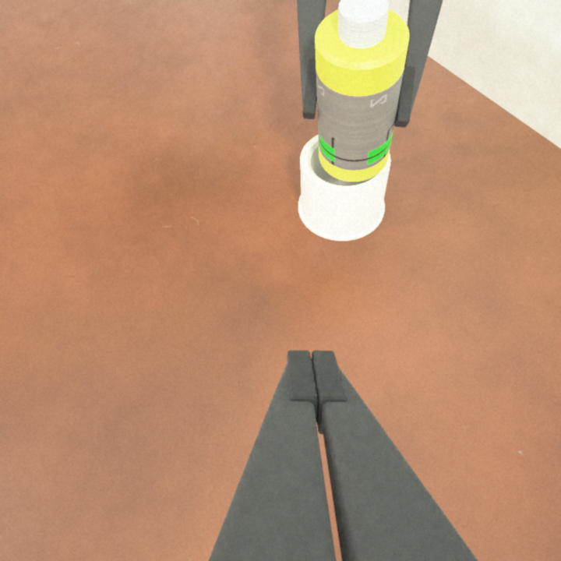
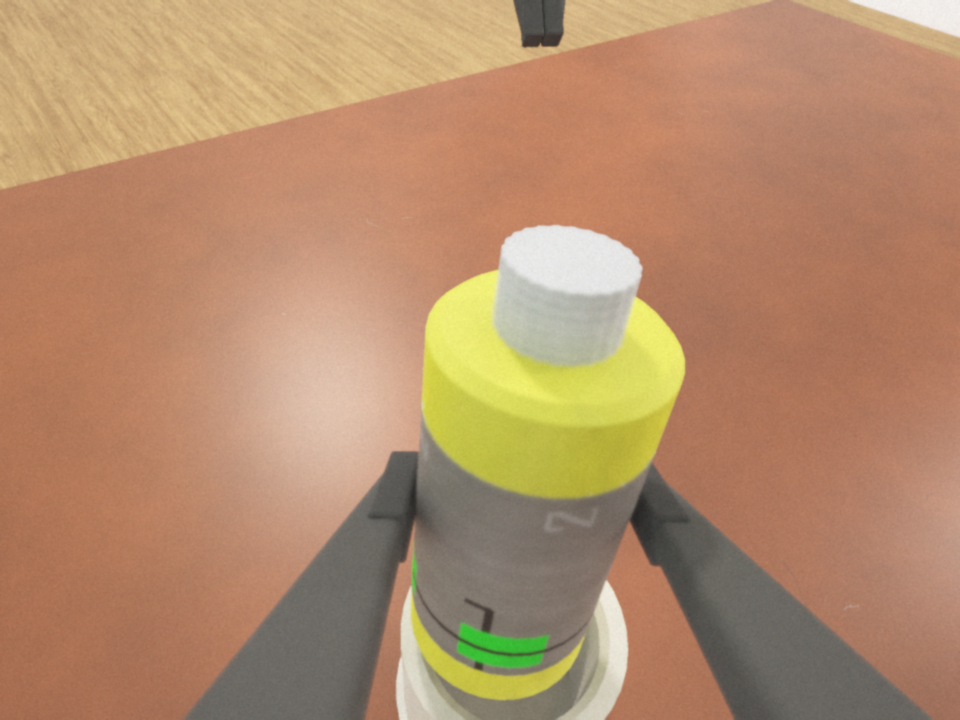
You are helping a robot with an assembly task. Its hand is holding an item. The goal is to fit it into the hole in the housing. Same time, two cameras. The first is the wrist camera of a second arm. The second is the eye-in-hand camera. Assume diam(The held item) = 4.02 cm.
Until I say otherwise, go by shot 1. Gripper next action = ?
Swing the item's tail end 9° away from the camera, pivoting on its bottom. Move the item 4.7 mm left and 1.3 mm away from the camera. Then guide it straight in.
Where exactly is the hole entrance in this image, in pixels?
(345, 158)
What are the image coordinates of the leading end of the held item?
(353, 155)
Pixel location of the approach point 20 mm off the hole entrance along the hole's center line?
(347, 131)
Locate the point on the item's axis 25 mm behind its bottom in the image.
(355, 125)
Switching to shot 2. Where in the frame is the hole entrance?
(514, 627)
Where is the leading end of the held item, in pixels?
(496, 613)
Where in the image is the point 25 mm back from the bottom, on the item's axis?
(510, 548)
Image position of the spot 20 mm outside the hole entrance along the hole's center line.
(525, 591)
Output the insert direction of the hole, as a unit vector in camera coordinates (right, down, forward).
[-0.07, 0.69, 0.72]
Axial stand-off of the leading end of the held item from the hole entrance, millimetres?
4.0 mm
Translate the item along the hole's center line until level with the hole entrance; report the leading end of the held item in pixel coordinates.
(494, 620)
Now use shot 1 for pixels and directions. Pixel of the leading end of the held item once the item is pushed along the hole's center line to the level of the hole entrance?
(352, 160)
